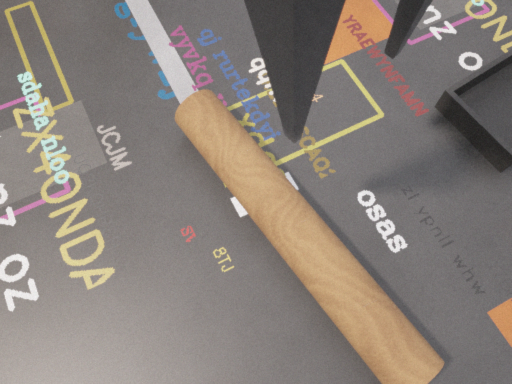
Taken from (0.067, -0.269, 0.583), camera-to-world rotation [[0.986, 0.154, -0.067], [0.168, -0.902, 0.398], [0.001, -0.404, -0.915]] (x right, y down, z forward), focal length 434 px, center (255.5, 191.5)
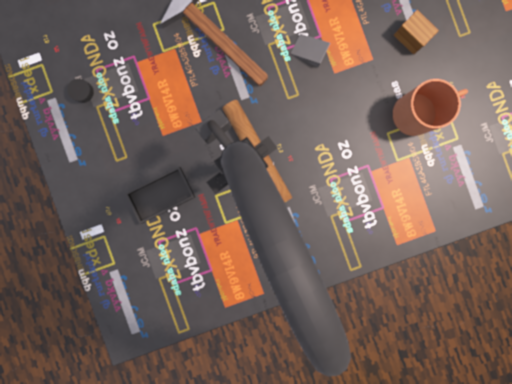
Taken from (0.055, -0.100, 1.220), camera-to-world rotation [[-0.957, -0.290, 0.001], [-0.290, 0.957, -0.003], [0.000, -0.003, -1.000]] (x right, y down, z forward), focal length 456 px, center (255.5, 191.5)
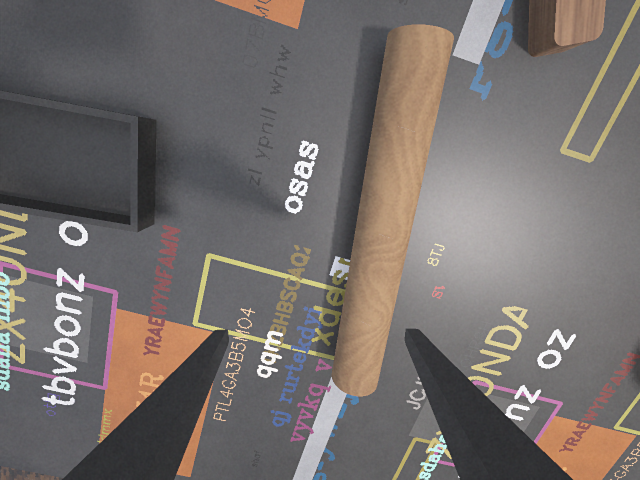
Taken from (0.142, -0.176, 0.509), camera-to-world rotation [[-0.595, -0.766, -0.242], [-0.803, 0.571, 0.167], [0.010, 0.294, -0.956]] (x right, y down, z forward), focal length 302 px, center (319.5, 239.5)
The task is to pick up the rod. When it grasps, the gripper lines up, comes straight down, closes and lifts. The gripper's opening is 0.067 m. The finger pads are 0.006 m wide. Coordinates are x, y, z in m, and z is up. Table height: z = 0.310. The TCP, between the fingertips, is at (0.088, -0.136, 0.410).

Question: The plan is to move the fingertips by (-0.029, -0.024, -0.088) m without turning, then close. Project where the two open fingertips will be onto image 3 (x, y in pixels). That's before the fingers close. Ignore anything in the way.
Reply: (321, 267) and (422, 267)

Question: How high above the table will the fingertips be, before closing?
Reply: 0.012 m

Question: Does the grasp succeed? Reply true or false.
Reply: true

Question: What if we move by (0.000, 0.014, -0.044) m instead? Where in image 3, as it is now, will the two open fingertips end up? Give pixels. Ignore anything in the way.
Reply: (232, 298) and (359, 298)

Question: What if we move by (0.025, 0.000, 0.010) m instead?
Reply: (168, 300) and (373, 299)
